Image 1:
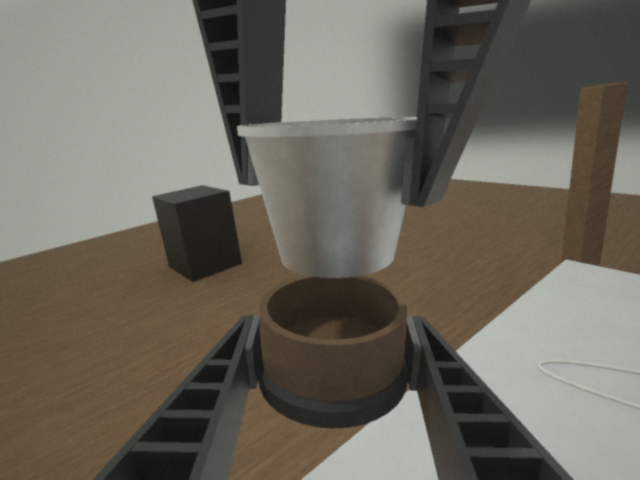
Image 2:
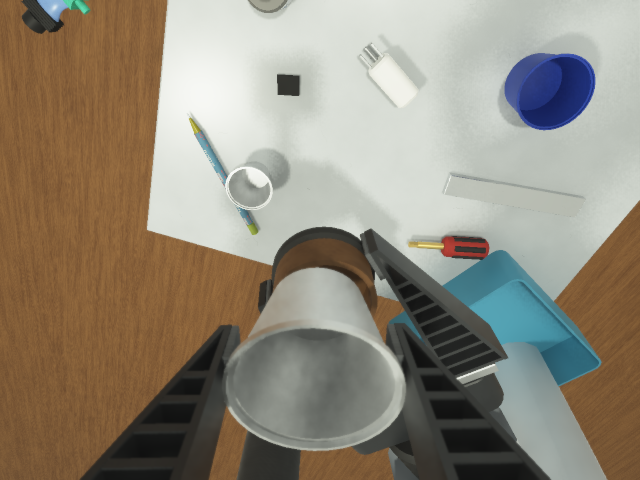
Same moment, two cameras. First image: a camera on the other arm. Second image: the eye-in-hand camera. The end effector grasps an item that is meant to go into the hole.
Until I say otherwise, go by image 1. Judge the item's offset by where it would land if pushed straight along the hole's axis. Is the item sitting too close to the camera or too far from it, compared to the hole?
Too far
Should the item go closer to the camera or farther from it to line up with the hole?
Closer
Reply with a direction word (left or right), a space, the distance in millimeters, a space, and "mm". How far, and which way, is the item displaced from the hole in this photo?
right 1.3 mm
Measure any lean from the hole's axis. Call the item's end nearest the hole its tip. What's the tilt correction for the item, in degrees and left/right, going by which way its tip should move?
2° left
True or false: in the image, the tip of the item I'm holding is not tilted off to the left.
True
